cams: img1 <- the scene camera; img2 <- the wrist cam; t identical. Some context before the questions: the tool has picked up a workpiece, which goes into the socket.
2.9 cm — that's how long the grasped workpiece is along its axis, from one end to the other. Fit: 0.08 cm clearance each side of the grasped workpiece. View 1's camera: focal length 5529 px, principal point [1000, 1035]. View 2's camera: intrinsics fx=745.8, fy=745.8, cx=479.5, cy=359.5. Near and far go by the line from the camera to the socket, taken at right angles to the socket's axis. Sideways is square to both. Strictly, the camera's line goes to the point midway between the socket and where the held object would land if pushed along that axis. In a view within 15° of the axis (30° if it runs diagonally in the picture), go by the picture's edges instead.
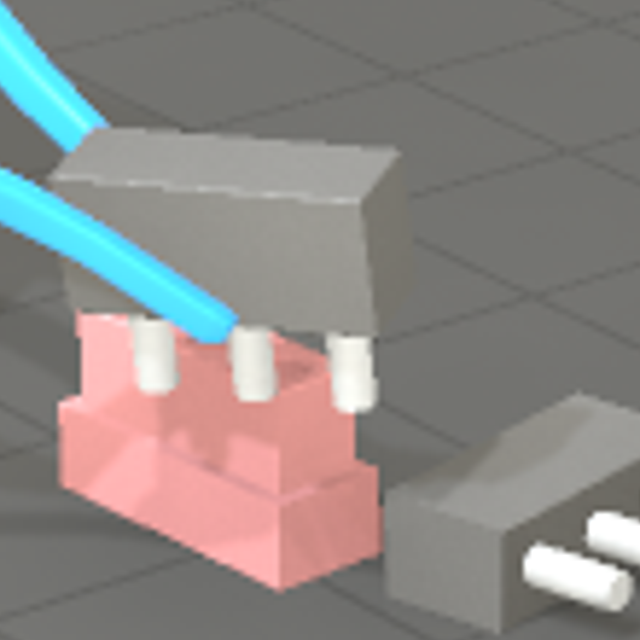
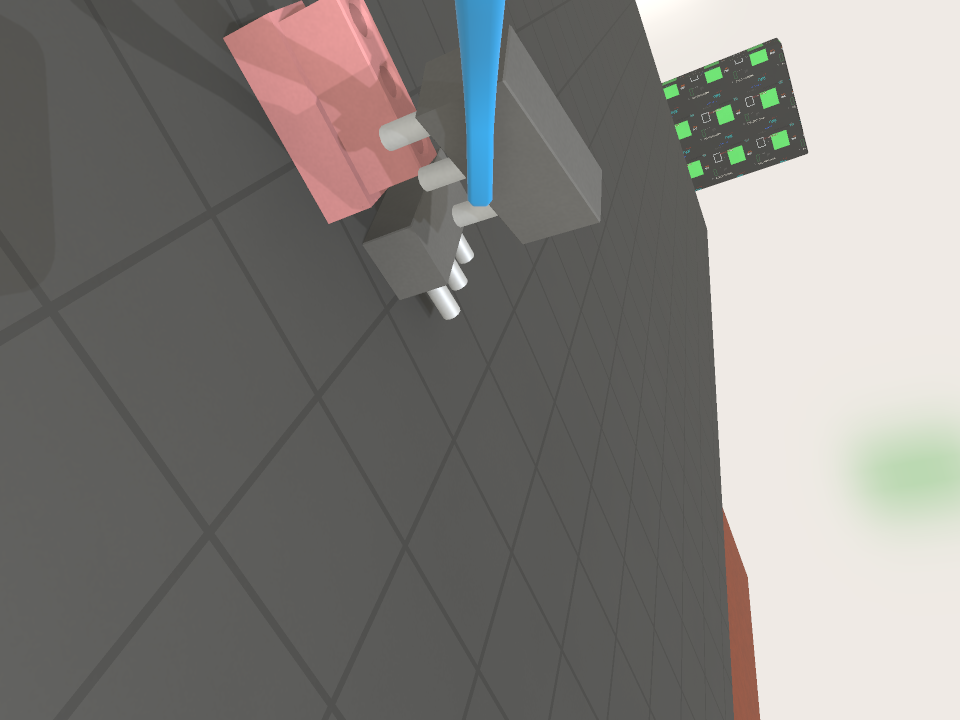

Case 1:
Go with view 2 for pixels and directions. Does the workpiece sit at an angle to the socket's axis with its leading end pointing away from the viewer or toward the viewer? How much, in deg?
8° away
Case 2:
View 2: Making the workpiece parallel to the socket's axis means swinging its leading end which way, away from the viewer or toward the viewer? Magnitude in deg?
8° toward
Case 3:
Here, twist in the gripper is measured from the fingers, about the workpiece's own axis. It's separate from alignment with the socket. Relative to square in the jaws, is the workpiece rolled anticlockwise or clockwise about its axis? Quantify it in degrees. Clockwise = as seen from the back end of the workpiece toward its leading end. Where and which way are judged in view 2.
0°
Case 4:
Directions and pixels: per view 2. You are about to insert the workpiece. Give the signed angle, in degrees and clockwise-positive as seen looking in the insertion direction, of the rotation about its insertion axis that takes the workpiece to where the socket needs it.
+27°
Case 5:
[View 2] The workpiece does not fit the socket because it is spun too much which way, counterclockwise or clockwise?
counterclockwise
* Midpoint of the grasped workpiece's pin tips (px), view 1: [256, 392]
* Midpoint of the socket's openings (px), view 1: [214, 334]
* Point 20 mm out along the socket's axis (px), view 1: [210, 173]
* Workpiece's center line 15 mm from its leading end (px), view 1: [240, 274]
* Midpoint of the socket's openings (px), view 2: [390, 80]
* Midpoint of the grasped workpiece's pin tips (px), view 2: [424, 179]
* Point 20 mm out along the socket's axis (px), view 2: [482, 37]
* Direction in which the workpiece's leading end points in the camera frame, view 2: [-0.85, 0.17, 0.50]
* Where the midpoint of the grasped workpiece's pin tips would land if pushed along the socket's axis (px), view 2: [419, 181]
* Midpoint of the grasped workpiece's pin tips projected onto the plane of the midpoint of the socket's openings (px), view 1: [257, 402]
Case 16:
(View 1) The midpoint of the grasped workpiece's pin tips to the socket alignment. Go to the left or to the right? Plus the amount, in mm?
5 mm left
